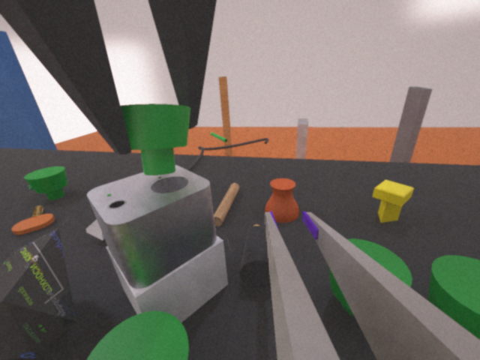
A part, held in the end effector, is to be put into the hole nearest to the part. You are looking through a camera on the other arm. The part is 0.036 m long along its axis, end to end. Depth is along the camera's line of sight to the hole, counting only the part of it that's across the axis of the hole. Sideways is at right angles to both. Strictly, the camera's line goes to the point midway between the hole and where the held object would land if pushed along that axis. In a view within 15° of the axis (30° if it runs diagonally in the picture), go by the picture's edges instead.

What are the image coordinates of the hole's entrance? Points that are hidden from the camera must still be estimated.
[170, 184]

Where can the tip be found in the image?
[160, 172]

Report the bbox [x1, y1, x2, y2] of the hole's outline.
[151, 176, 187, 192]

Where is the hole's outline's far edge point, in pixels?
[168, 177]

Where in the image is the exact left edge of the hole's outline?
[151, 188]

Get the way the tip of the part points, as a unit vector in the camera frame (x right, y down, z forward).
[0.05, 0.98, 0.20]

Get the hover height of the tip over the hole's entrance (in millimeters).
4 mm

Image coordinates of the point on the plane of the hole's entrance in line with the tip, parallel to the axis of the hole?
[161, 179]

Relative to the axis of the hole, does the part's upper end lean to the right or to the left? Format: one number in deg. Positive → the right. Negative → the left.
+6

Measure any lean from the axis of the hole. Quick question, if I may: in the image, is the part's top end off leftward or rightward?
It is off 6° rightward.

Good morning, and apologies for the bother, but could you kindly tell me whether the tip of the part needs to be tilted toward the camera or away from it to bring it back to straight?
Away

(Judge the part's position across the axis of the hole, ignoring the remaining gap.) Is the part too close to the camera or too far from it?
Too far

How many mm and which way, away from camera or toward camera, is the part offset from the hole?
9 mm away from the camera.
